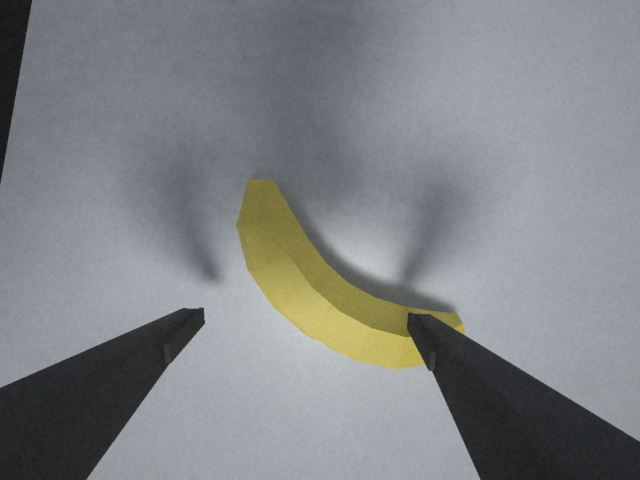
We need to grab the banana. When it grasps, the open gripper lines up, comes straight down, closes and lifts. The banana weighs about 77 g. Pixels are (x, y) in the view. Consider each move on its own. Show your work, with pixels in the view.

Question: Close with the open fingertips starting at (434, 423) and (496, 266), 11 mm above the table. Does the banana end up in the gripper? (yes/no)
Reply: Way in: clear.
The fingers overlap it by 1 mm from their tips.
They only catch its edge, so the first finger pushes it aside.
Answer: no

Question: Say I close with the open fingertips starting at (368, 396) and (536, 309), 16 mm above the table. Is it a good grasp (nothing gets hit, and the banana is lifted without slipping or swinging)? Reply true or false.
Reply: Way in: clear.
The fingers overlap it by 4 mm from their tips.
They only catch its edge, so the first finger pushes it aside.
Answer: false

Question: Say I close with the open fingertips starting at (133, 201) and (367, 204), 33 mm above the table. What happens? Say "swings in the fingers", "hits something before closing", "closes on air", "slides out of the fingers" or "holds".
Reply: Way in: clear.
Between the pads: nothing. They close 12 mm short of it.
Answer: closes on air

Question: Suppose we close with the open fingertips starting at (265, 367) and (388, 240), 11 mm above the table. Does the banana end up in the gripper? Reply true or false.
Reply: Way in: clear.
The fingers overlap it by 18 mm from their tips.
Width at the pads: 34 mm
Once gripped, the pads press on it about 5° from head-on.
Weight: about 77 g
Center of mass: (335, 298), 7 mm horizontally from the middle of where it's gripped
The pads can hold that.
Answer: true

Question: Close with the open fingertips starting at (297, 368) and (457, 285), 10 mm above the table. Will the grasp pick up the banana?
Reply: Way in: clear.
The fingers overlap it by 20 mm from their tips.
Width at the pads: 46 mm
Once gripped, the pads press on it about 10° from head-on.
Weight: about 77 g
Center of mass: (335, 298), 27 mm horizontally from the middle of where it's gripped
The pads can hold that.
Answer: Yes.

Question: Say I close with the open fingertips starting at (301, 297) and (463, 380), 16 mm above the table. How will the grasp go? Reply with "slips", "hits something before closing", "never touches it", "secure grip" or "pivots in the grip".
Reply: Way in: a finger hits the banana at (297, 310).
Answer: hits something before closing
